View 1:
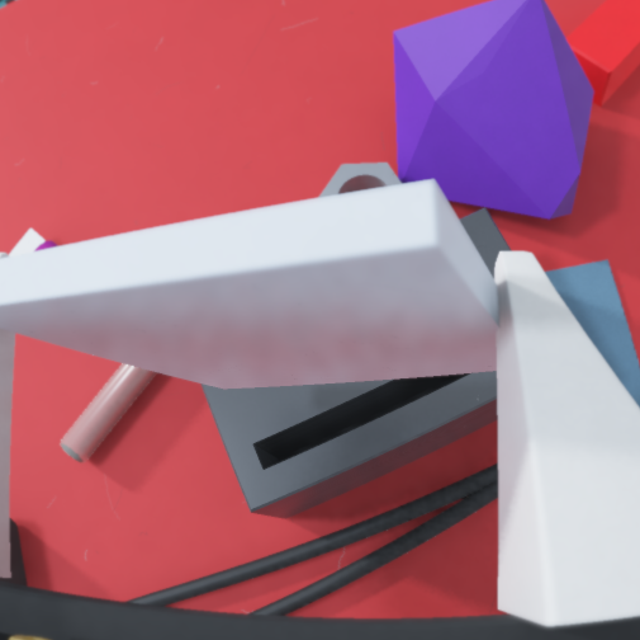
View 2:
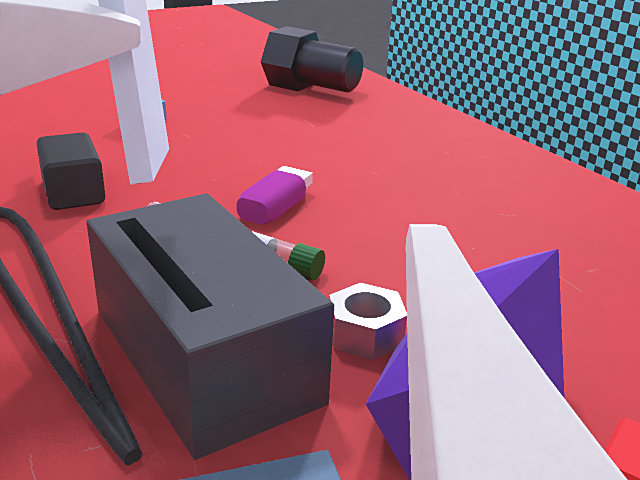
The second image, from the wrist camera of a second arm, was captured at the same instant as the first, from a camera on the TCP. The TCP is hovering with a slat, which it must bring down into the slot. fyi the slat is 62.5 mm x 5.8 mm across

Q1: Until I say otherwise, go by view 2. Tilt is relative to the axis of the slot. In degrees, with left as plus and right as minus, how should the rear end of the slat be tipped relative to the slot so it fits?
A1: -5°

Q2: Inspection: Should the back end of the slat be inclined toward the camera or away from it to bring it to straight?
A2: The back end should be inclined 15° toward the camera.

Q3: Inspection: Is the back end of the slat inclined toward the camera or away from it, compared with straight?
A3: The back end is inclined 15° away from the camera.
